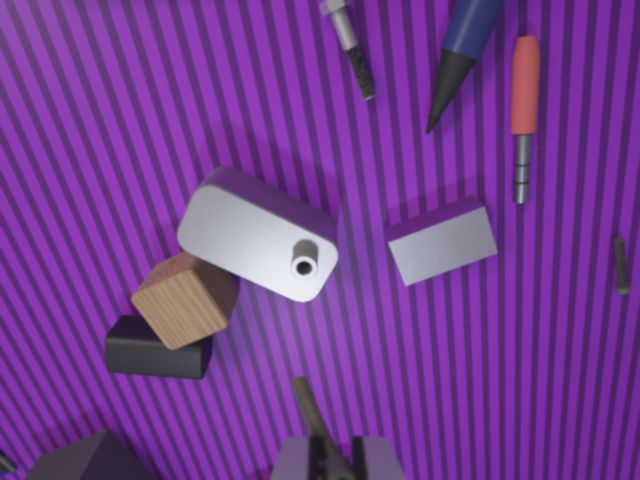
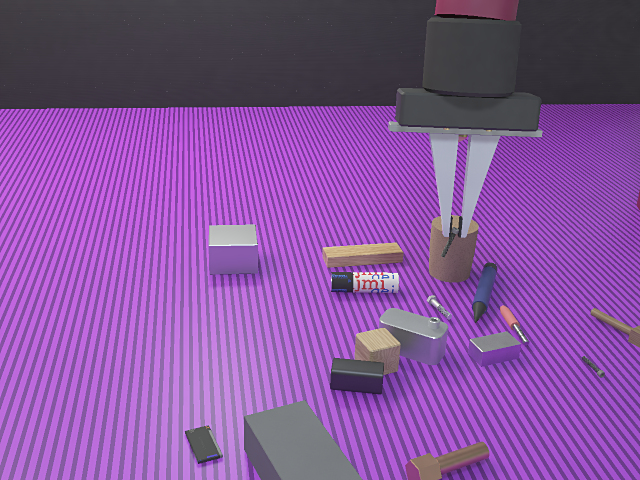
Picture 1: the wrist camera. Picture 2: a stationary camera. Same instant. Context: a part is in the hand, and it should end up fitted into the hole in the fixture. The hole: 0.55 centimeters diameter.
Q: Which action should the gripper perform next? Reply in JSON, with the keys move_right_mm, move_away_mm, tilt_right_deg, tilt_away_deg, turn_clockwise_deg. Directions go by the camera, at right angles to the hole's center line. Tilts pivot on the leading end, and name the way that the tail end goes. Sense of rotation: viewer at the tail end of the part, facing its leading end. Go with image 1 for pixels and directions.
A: {"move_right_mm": -0.8, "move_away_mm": 2.2, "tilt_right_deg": -18, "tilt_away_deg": 3, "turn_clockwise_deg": 0}
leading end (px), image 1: (298, 382)
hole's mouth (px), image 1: (304, 268)
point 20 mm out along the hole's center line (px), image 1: (302, 296)
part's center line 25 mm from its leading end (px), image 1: (335, 470)
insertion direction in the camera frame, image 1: [0.00, -0.40, 0.92]
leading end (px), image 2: (442, 256)
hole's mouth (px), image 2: (434, 319)
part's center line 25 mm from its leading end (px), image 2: (454, 231)
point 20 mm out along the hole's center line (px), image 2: (436, 300)
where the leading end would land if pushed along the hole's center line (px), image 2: (435, 318)
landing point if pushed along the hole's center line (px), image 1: (306, 263)
